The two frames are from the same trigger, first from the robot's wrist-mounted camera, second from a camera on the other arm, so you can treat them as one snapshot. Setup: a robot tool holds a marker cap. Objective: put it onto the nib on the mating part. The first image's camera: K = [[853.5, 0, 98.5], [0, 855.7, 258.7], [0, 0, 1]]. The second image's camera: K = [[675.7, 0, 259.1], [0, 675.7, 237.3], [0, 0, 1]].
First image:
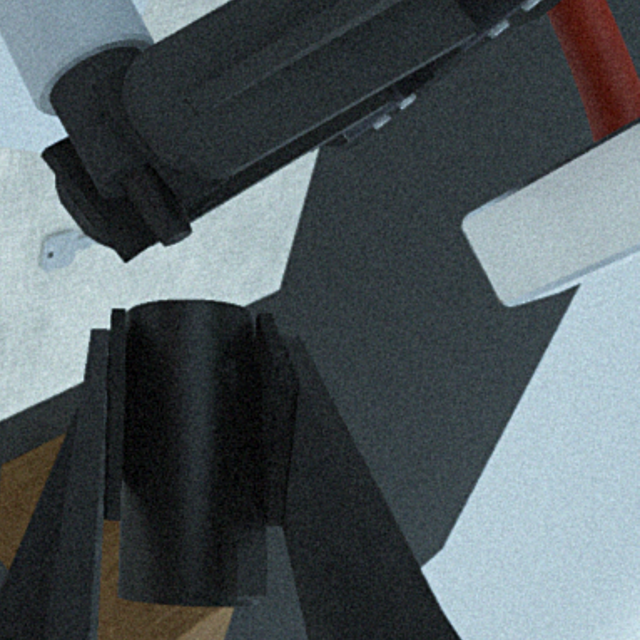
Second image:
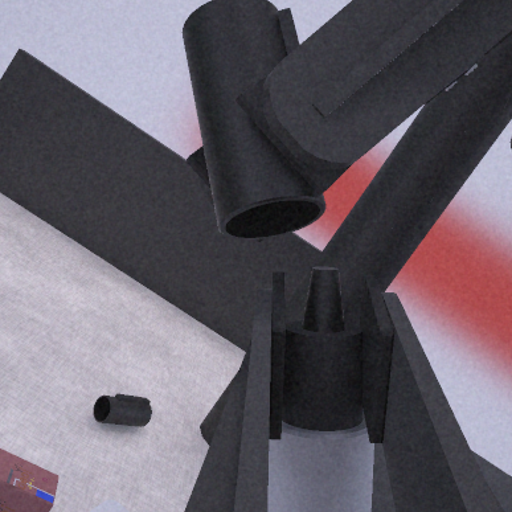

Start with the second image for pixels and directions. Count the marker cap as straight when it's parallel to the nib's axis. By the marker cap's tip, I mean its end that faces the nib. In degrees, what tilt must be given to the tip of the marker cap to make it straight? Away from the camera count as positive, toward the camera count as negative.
+23°
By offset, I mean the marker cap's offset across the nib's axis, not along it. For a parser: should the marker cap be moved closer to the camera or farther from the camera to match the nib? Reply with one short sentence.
It should be moved farther from the camera.
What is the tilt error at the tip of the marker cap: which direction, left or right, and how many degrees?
Right, 14°
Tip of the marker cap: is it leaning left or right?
Right.
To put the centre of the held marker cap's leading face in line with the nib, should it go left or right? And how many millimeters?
right, 10 mm
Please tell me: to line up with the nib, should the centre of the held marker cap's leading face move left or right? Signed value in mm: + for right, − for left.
10
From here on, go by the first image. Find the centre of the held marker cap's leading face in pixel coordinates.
(189, 313)
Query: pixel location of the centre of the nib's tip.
(177, 238)
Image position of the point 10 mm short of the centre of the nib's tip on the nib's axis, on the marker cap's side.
(209, 301)
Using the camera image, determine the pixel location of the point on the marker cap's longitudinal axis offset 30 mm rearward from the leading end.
(187, 523)
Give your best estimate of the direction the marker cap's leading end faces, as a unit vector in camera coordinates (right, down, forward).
[0.04, -0.96, 0.28]
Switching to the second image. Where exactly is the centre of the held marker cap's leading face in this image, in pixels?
(272, 220)
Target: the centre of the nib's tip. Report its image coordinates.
(325, 268)
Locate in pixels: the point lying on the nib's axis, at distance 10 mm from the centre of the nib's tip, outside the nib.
(327, 212)
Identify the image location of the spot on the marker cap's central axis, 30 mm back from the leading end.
(241, 72)
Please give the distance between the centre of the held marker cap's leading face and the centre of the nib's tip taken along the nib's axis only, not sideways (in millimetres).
9 mm
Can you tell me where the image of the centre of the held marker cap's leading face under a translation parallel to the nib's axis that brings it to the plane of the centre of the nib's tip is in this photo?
(271, 269)
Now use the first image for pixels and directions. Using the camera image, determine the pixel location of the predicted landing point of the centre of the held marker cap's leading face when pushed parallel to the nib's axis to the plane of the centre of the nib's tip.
(164, 262)
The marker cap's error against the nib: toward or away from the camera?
Away
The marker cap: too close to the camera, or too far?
Too far
